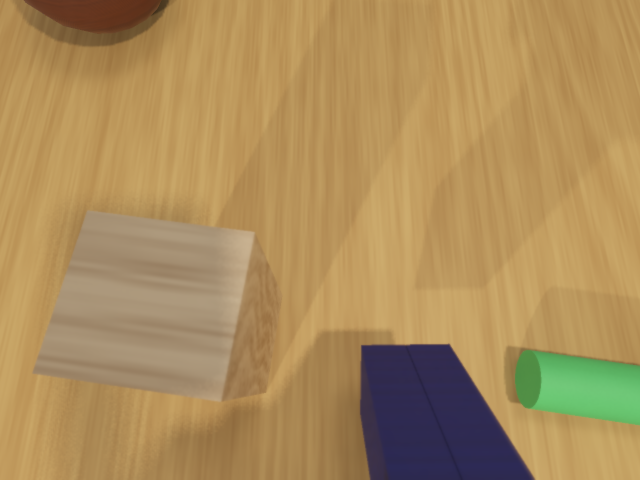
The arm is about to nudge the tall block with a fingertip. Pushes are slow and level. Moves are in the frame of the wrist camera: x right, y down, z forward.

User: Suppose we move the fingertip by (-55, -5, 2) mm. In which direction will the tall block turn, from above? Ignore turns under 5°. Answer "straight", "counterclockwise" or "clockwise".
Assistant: clockwise

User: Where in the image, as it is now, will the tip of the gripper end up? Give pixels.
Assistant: (206, 357)

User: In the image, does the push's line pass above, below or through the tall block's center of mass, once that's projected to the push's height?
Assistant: Below it
